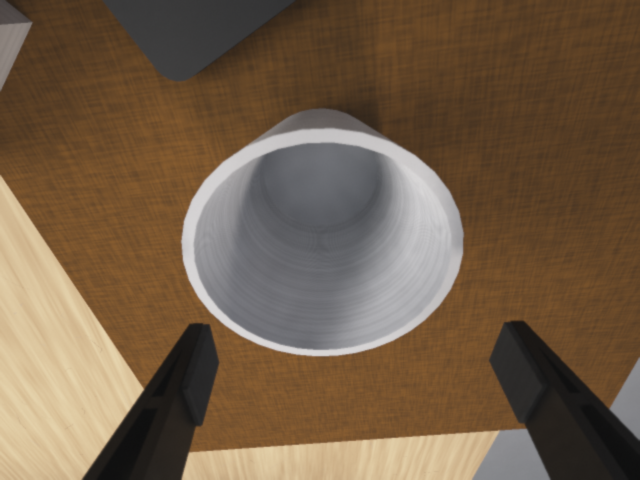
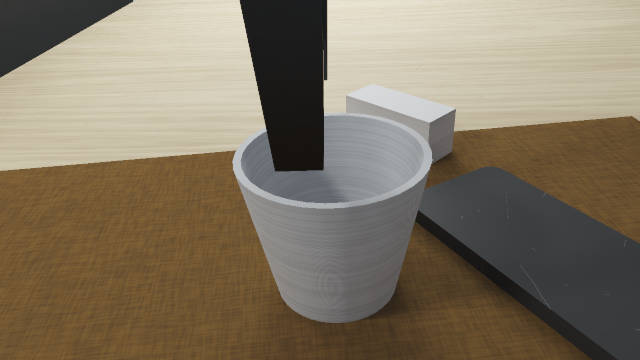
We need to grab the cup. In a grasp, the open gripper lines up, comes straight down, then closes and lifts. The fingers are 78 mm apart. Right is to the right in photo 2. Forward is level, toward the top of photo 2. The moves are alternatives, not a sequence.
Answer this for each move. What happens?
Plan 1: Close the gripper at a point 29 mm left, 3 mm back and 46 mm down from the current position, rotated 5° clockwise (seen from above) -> A finger hits the cup on the way in.
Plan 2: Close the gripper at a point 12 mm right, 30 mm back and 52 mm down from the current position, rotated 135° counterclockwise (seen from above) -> A finger hits the cup on the way in.
